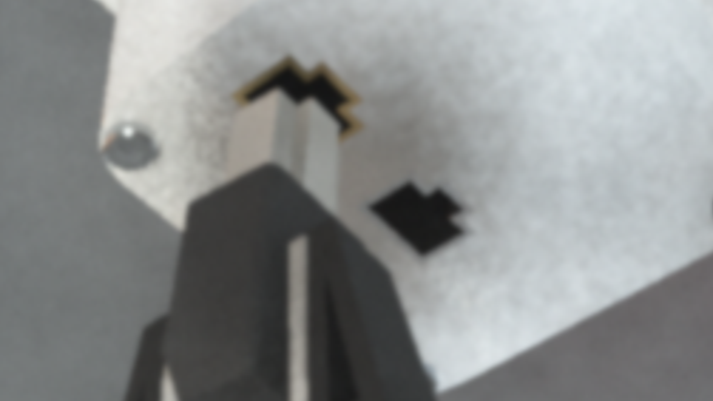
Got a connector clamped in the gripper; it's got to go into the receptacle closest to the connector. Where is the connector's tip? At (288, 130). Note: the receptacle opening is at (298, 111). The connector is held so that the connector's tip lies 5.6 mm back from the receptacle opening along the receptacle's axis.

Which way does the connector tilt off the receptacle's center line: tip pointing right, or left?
Right

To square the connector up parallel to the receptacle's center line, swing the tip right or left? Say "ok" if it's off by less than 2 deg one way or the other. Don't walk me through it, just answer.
Left

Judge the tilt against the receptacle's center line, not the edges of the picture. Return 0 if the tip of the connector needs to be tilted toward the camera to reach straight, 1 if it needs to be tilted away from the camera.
1

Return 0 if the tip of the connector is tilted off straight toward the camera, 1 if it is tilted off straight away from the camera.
0

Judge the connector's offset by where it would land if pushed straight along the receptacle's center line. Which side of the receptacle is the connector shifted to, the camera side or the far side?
The camera side, 1.7 mm.

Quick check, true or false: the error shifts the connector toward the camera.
True

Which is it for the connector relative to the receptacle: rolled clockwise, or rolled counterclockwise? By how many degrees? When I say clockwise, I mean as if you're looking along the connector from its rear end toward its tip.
Clockwise, 1.5 deg
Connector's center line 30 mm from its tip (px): (265, 333)
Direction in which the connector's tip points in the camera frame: [0.09, -0.72, 0.69]
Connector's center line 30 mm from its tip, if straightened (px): (291, 321)
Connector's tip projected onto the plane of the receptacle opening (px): (287, 100)
